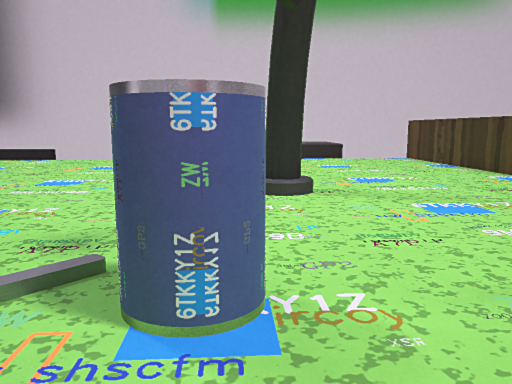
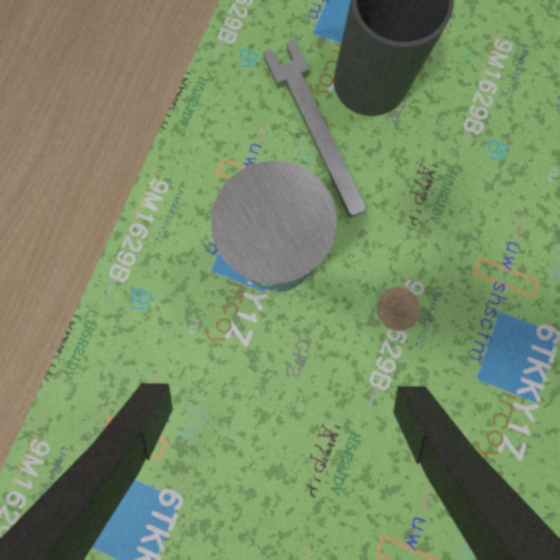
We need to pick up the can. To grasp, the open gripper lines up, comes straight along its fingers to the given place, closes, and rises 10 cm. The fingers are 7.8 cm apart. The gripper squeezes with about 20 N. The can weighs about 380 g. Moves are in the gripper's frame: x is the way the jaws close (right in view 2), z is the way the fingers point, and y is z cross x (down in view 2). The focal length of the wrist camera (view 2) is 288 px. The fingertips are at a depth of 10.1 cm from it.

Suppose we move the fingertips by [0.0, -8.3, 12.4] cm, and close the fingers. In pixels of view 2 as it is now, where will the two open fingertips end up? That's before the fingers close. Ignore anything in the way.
[224, 160] and [343, 160]

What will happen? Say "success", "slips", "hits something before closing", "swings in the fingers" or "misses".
slips
